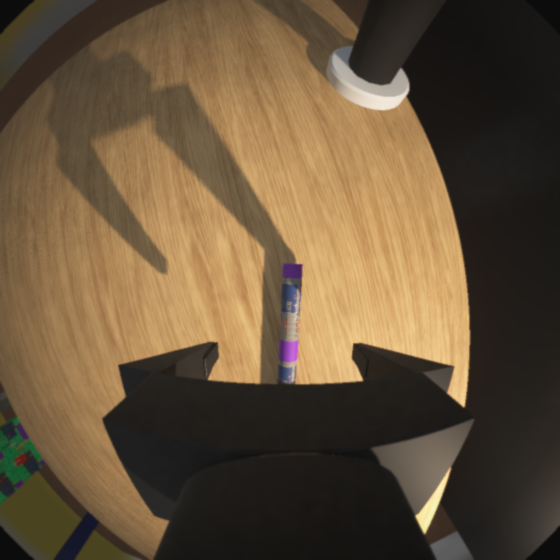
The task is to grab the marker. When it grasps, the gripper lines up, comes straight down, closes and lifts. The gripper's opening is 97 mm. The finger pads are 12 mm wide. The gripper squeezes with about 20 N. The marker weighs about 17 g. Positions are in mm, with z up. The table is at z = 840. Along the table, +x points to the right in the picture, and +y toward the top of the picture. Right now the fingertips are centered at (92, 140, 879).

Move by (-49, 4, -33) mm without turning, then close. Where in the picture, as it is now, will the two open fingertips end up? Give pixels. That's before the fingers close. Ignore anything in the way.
(176, 328) and (284, 333)

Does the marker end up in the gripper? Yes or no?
No
